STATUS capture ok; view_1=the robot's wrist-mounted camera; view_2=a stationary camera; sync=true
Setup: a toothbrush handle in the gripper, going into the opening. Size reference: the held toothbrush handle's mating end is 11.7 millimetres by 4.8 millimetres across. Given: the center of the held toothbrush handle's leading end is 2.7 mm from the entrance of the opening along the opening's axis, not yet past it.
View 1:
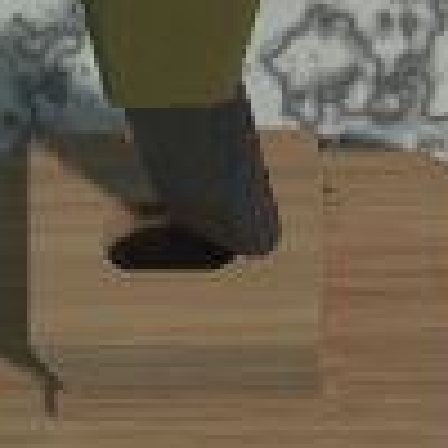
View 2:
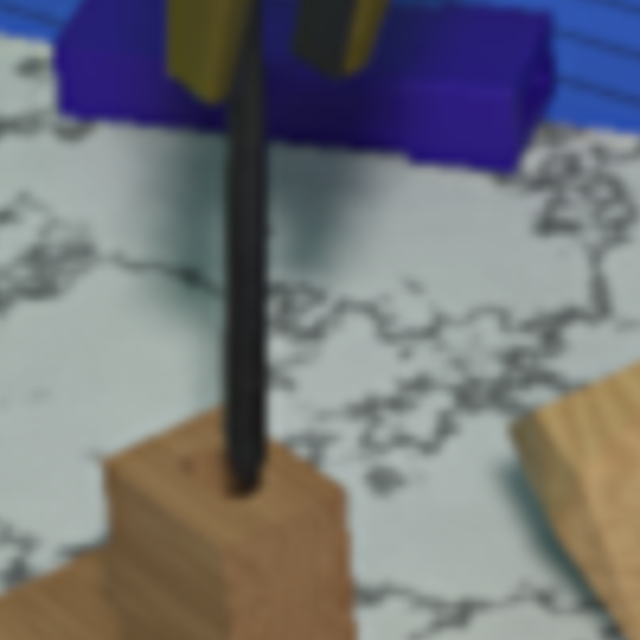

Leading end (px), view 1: [226, 231]
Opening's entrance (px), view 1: [171, 236]
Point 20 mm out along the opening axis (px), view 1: [152, 188]
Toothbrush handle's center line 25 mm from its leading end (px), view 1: [192, 127]
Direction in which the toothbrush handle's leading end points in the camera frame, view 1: [0.13, 0.16, 0.98]
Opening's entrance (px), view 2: [223, 473]
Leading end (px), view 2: [244, 473]
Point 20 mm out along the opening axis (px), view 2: [211, 343]
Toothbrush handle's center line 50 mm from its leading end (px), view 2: [247, 109]
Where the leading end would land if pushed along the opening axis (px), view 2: [246, 491]
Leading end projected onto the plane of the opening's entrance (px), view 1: [227, 237]
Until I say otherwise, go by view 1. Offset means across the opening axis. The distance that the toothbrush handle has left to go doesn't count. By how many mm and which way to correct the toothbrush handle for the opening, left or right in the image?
5 mm left
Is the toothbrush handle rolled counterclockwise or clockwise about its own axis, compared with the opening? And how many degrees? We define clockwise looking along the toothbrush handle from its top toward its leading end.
Clockwise, 27.9°
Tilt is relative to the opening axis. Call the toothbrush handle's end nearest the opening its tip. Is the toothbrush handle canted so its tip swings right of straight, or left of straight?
Right
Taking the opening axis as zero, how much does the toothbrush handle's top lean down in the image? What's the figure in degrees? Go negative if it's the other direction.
-7.7
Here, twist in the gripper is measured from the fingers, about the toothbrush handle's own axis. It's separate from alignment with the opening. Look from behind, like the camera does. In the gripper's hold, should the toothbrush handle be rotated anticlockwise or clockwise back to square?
It should be rotated anticlockwise by 32.0 degrees.
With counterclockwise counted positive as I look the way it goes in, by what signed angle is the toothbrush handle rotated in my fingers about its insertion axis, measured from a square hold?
-32.0°
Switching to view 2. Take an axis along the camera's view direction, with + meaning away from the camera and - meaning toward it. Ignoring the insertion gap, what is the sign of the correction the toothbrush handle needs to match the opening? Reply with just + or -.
+
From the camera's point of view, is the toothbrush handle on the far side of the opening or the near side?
The near side
